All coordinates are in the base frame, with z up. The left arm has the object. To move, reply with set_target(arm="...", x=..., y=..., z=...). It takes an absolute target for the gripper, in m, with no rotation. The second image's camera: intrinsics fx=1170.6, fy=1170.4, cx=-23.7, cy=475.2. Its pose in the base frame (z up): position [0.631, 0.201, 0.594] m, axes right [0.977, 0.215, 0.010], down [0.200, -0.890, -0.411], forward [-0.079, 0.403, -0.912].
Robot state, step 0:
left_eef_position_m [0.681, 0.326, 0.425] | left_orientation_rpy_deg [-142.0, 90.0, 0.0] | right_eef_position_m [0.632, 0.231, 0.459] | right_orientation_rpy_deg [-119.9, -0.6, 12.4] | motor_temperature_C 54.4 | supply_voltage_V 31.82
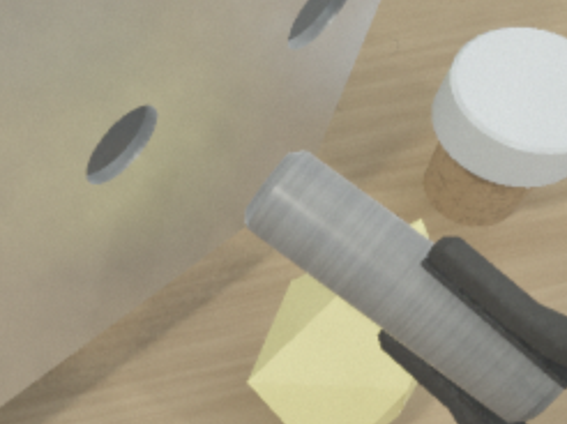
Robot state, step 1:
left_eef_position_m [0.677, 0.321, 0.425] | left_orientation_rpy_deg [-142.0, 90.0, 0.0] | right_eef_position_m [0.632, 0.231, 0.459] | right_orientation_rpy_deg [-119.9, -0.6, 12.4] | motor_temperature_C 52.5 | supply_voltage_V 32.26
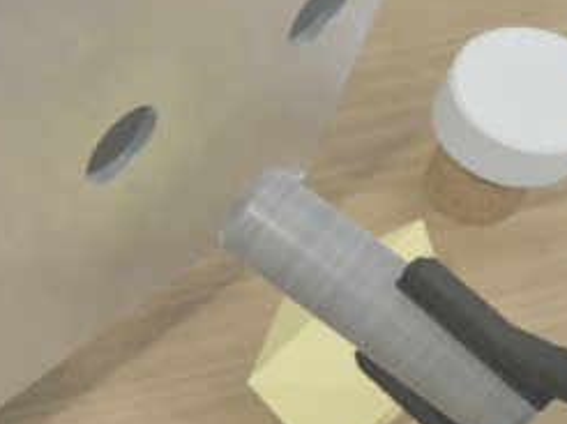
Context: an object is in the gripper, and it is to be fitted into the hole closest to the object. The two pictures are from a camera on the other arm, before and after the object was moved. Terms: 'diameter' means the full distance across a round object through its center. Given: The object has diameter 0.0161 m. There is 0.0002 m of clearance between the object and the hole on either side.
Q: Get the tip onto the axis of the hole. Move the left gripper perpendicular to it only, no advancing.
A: set_target(arm="left", x=0.671, y=0.314, z=0.427)

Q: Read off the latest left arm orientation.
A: [-142.0, 90.0, 0.0]

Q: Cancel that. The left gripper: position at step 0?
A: [0.681, 0.326, 0.425]
